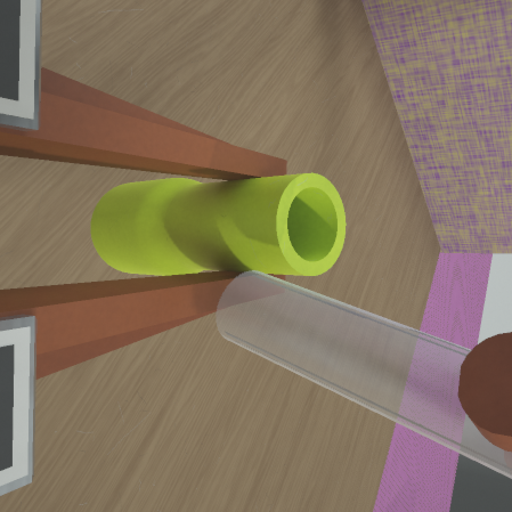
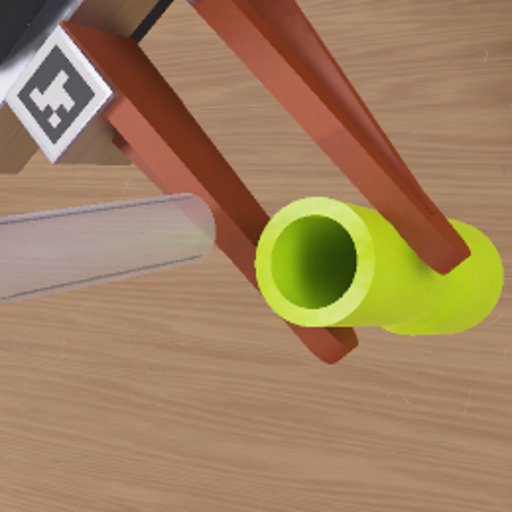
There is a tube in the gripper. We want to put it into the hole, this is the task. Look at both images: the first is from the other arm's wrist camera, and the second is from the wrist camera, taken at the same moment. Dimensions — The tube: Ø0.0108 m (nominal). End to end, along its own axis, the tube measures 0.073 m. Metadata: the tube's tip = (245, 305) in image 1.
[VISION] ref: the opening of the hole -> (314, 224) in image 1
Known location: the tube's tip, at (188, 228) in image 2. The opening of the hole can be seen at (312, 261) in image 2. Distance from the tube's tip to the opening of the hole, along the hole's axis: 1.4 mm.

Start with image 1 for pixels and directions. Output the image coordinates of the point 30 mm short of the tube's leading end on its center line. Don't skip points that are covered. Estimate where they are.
(424, 382)

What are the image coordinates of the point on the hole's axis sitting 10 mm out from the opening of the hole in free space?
(359, 223)

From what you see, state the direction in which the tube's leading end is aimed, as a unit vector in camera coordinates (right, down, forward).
[-0.83, -0.22, 0.51]

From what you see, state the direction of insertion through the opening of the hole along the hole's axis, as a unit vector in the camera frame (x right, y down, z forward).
[-0.82, 0.01, 0.57]

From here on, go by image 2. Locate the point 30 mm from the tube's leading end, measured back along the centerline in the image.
(33, 255)

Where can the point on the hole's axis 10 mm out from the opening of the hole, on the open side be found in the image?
(278, 258)

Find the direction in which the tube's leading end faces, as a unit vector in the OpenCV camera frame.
[0.71, -0.16, 0.69]

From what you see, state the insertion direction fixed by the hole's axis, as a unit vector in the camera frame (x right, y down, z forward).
[0.61, 0.03, 0.79]

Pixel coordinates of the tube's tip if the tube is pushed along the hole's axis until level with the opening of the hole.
(193, 229)

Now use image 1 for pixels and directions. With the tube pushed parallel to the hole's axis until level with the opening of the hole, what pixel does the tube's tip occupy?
(239, 305)

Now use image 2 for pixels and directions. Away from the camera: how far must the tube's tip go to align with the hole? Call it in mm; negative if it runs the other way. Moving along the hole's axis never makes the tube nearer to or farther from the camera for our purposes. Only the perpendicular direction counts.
-20

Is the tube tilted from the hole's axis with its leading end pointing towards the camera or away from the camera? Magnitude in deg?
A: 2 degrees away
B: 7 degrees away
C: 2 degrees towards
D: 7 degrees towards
D

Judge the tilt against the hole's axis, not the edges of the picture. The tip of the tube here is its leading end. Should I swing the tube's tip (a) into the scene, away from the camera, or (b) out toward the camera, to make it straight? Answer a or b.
a
